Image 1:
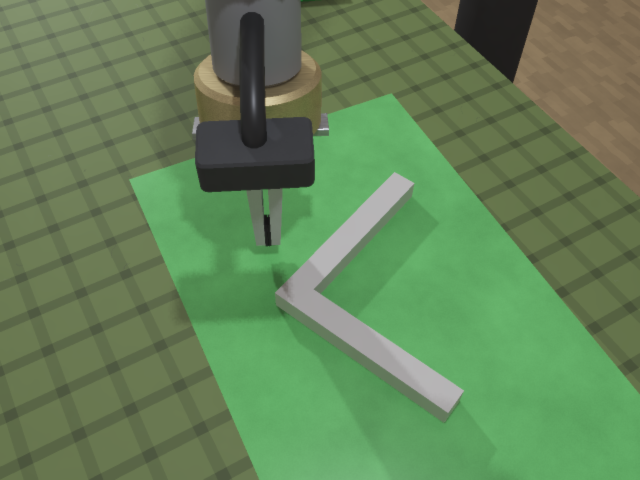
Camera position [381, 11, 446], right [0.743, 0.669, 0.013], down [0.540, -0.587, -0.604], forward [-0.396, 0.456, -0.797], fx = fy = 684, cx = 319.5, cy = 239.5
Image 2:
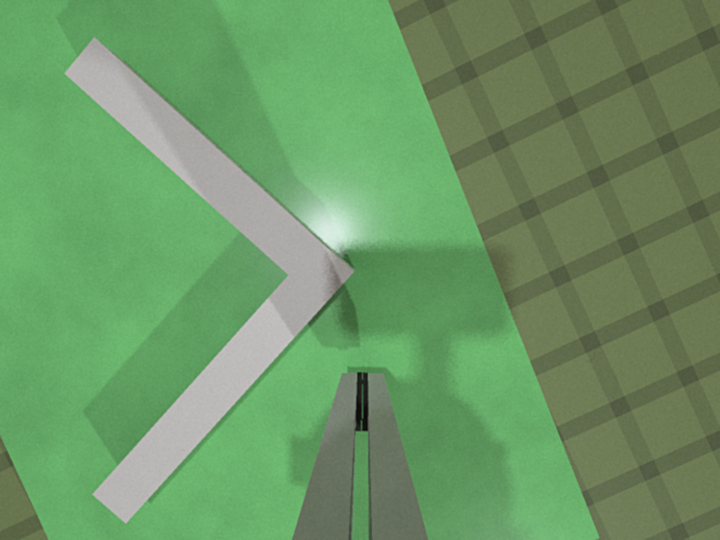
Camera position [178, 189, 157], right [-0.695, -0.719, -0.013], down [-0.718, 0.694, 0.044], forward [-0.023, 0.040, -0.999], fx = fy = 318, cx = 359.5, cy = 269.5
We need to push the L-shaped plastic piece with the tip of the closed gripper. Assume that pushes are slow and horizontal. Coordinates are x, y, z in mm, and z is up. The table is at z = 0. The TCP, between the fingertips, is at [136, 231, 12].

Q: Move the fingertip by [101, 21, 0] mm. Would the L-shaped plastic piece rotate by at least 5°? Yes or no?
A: No
